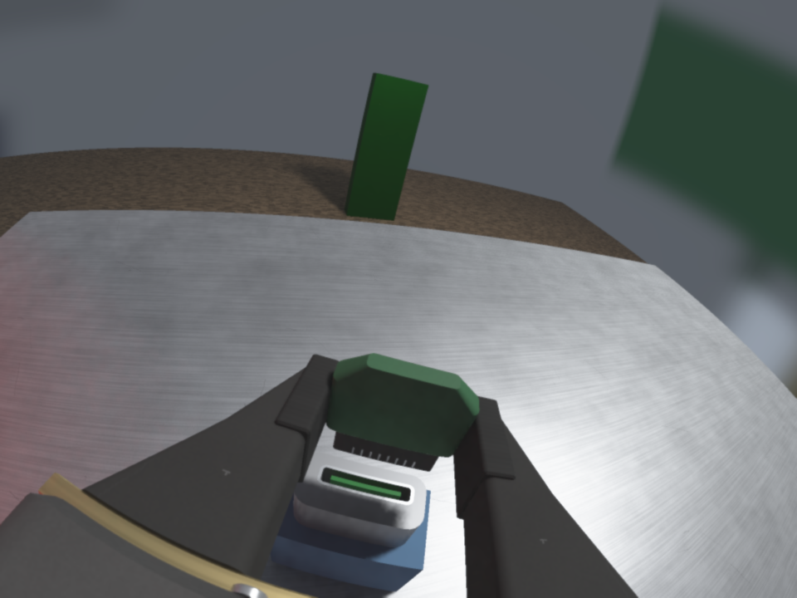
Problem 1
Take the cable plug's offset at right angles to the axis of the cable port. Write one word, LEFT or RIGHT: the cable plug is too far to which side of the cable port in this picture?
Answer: RIGHT

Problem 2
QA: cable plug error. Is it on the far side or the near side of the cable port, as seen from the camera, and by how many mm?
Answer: Far side, 1.8 mm

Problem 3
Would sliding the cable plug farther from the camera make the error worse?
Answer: Yes

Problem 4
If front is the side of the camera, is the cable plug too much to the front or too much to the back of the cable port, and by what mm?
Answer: Too much to the back, 1.8 mm.
